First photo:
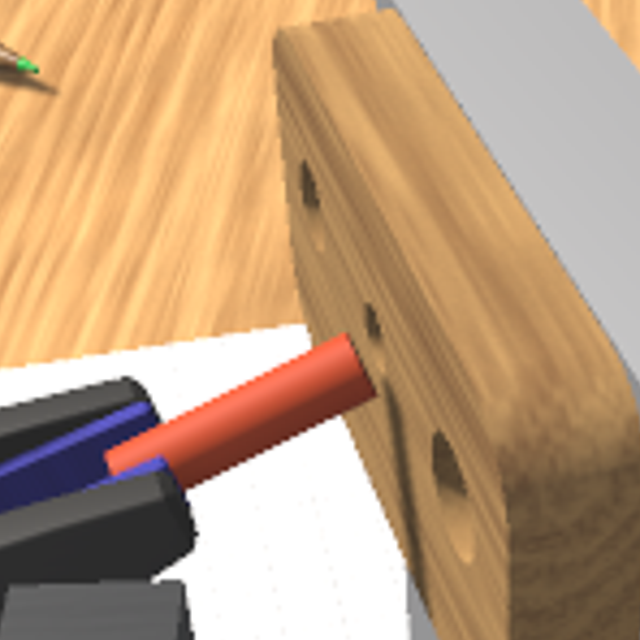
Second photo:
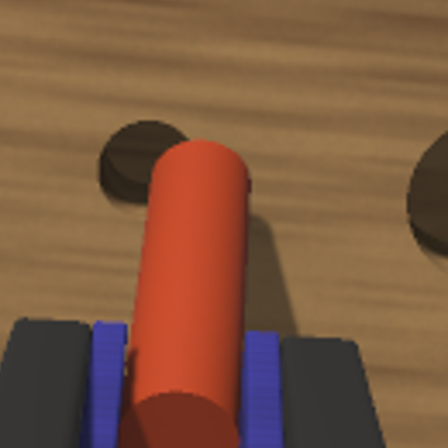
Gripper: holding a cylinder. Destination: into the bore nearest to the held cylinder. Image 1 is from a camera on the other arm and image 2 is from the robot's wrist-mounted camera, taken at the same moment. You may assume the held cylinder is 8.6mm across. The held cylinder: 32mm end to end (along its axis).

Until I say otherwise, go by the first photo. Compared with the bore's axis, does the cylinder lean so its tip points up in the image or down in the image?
up
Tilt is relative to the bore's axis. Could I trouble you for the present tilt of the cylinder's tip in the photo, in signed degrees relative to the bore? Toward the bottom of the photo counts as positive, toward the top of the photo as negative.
-14°
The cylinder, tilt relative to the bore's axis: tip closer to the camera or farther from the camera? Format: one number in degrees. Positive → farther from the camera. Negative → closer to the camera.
-14
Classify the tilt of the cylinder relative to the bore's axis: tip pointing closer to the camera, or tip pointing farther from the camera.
closer
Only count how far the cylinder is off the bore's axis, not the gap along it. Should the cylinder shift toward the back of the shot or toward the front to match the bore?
Toward the back
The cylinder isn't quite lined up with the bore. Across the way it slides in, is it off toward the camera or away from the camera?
toward
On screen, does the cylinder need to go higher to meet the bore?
Yes
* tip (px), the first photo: (362, 364)
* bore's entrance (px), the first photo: (375, 337)
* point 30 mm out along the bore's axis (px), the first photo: (131, 390)
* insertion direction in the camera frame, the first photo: [0.96, -0.23, 0.18]
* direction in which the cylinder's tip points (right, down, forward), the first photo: [0.90, -0.44, -0.08]
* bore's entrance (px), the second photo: (148, 170)
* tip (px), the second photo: (201, 182)
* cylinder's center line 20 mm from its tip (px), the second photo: (187, 330)
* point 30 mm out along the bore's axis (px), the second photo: (141, 273)
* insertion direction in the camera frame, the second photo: [-0.05, -0.06, 1.00]
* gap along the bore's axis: 2.9 mm
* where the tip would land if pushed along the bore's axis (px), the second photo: (200, 174)
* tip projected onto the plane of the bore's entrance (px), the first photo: (385, 359)
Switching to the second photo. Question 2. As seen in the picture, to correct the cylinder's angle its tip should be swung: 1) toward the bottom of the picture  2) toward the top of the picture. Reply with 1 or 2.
1
